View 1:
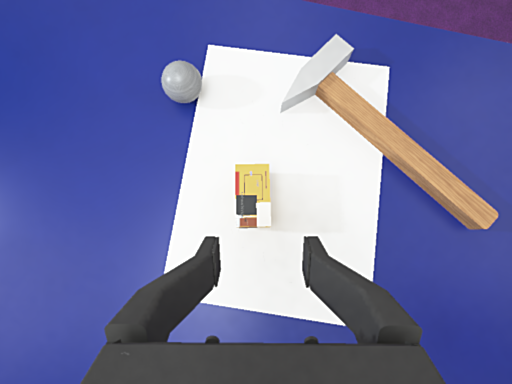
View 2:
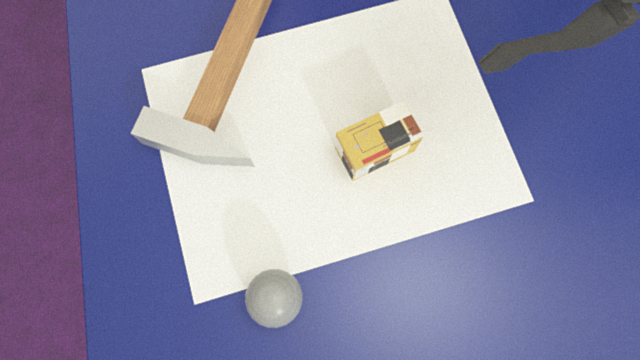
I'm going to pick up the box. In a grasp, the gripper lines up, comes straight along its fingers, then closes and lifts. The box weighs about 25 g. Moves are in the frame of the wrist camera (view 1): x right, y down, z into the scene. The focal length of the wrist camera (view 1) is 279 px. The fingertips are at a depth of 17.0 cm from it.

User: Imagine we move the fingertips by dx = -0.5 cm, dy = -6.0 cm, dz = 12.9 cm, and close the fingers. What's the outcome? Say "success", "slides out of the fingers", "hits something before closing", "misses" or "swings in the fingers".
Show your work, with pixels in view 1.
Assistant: Open fingertips: (230, 171) and (277, 170)
Their height above the table: 3.6 cm
Way in: clear.
The fingers overlap it by 1.4 cm from their tips.
Width at the pads: 3.6 cm
Once gripped, the pads press on it head-on.
Weight: about 25 g
Center of mass: (253, 197)
The pads can hold that.
Answer: success

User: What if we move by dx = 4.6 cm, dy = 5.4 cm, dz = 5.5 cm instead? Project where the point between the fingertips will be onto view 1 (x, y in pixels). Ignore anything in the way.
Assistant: (317, 304)

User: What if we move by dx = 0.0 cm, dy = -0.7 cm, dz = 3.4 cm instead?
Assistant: (260, 233)

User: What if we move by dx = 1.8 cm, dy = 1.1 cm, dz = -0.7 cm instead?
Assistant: (292, 275)
